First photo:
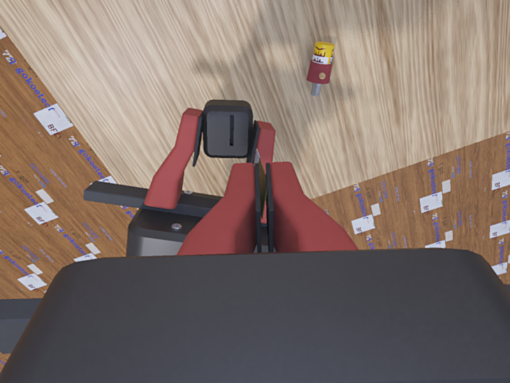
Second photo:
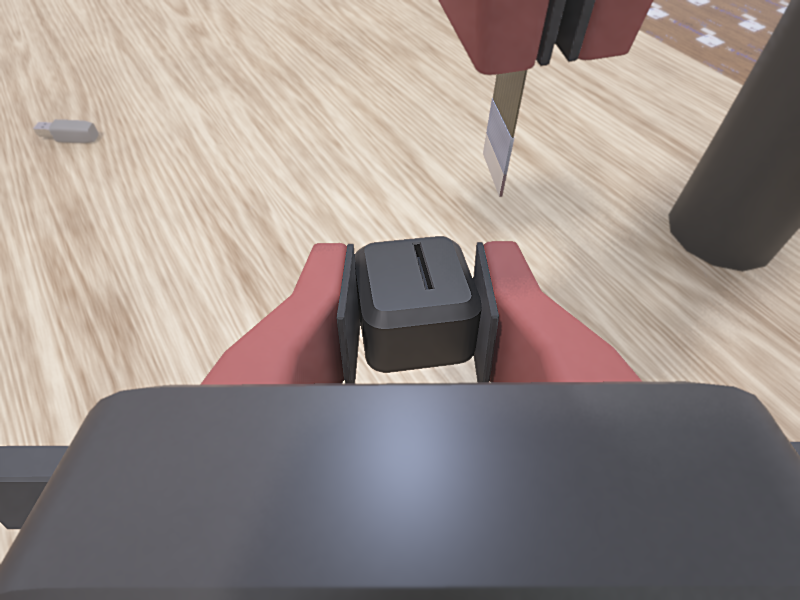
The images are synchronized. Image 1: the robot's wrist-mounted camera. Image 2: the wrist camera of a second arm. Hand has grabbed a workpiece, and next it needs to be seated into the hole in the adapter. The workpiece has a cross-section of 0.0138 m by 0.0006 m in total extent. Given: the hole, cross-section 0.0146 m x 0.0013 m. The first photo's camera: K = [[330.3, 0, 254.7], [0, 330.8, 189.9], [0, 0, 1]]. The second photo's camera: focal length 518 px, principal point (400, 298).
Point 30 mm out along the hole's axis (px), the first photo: (231, 152)

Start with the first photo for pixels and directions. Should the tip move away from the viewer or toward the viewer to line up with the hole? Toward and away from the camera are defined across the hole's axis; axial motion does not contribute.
Toward

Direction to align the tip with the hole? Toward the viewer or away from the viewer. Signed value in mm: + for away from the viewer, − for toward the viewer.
-8
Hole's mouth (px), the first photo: (231, 131)
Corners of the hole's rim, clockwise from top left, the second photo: (413, 243), (419, 242), (432, 287), (426, 288)
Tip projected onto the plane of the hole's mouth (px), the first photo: (251, 145)
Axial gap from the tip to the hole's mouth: 25 mm
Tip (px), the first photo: (254, 164)
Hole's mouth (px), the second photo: (422, 264)

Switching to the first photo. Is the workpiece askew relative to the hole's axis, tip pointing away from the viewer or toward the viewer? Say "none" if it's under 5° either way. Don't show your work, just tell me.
none
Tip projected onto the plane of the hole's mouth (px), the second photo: (476, 282)

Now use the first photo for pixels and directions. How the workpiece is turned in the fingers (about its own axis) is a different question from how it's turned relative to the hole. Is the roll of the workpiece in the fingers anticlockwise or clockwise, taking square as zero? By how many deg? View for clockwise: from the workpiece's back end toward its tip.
9° clockwise
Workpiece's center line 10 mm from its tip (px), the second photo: (502, 116)

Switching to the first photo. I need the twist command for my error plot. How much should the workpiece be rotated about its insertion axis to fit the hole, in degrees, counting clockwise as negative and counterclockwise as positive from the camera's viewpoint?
5°

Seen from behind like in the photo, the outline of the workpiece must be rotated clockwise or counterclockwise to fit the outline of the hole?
counterclockwise

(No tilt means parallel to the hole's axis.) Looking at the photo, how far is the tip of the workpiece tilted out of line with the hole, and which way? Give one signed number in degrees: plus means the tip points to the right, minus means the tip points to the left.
-2°

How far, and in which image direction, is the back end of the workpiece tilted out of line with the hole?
2° to the right
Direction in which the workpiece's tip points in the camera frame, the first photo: [-0.10, -0.44, 0.89]
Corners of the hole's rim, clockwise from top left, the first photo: (230, 115), (233, 115), (232, 145), (230, 145)

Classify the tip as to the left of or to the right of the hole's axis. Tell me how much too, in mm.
9 mm right

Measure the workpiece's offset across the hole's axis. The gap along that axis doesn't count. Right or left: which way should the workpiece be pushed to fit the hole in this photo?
It should be pushed to the left.
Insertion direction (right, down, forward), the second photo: [0.00, 0.72, 0.70]
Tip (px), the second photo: (492, 174)
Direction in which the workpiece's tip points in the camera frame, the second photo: [-0.04, 0.72, 0.69]
